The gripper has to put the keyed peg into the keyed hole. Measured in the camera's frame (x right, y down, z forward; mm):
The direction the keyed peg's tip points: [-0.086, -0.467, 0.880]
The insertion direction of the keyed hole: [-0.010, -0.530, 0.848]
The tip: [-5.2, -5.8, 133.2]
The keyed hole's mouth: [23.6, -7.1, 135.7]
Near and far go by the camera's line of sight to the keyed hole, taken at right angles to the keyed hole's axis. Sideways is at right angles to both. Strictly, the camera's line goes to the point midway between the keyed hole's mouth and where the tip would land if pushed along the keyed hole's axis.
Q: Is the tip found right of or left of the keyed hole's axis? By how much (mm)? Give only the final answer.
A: 28.4 mm left
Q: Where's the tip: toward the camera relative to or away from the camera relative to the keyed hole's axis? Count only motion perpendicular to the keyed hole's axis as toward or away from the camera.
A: toward
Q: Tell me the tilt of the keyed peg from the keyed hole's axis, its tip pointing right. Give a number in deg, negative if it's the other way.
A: -5
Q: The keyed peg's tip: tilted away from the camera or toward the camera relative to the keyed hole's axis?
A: away
